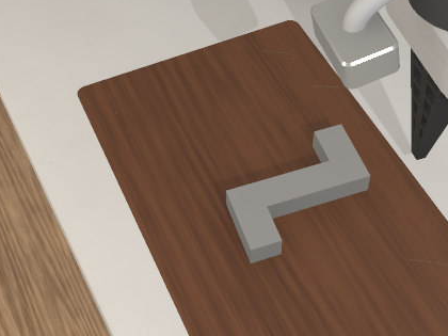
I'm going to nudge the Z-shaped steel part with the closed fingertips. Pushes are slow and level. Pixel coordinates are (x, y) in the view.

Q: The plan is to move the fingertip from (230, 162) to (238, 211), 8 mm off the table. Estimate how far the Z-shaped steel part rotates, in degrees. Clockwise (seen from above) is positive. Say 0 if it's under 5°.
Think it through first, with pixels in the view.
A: In the view, it goes mostly down.
The center of mass is at (298, 190).
The push's line passes left of the center of mass.
Pushing down, left of the center of mass, turns it counterclockwise.
Answer: -15
